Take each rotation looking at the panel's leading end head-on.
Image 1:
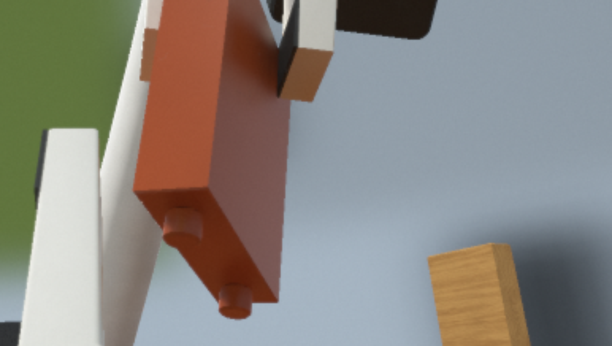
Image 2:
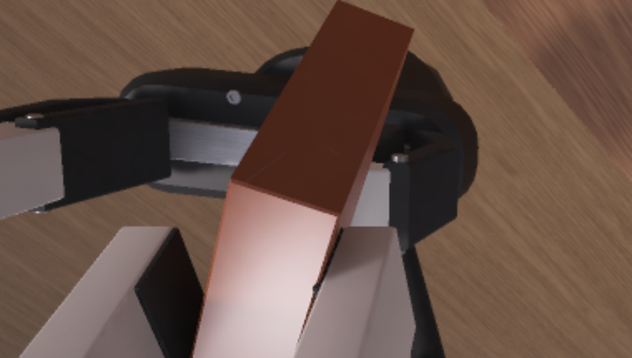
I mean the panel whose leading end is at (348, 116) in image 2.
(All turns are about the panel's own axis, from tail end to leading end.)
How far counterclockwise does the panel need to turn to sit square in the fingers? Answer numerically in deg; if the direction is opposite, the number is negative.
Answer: -24

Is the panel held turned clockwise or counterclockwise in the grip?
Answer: counterclockwise
